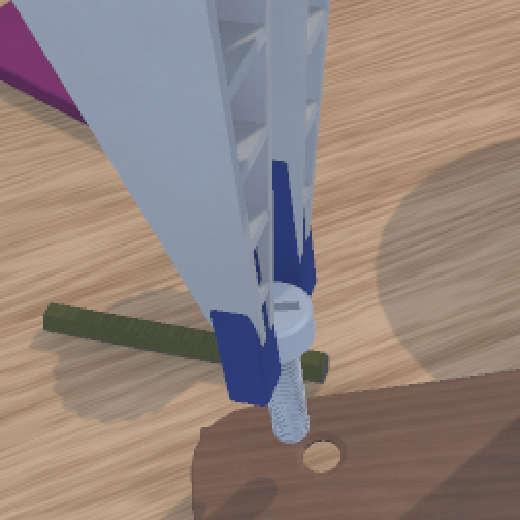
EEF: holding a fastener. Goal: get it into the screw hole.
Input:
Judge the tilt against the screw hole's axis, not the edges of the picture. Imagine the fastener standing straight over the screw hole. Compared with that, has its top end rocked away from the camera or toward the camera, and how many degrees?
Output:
Away from the camera, 3.3 degrees.
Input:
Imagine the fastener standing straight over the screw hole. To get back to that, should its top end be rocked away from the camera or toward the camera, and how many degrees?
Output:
Toward the camera, 3.3 degrees.
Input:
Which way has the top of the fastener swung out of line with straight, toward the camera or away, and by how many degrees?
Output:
Away from the camera, 3.3°
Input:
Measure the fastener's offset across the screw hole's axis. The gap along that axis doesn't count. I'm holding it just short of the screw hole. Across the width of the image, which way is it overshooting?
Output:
To the left.
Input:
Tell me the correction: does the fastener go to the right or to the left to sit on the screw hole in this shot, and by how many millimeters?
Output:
To the right, 5.5 millimeters
